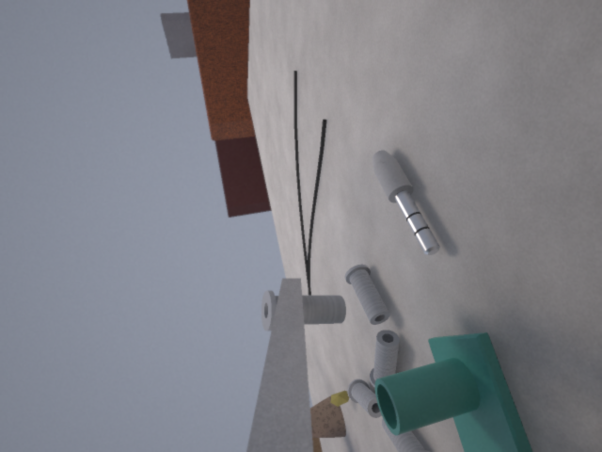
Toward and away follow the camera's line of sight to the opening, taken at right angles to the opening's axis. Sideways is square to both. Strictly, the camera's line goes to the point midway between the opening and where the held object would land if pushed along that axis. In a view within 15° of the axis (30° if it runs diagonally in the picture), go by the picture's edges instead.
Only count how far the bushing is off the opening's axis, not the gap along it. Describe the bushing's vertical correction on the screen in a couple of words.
Move it down
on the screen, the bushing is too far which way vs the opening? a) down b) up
b
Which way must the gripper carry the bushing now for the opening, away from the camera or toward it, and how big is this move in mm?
Toward the camera, 14.3 mm.
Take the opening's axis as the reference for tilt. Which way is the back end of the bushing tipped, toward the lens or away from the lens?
Toward the lens
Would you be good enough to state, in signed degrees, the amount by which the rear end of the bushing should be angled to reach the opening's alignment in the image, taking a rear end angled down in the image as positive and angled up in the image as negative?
+9°
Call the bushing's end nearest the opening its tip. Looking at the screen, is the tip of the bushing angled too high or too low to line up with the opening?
Too low
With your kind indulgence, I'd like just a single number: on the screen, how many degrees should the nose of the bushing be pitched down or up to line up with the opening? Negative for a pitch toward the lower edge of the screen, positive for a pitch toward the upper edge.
+9°
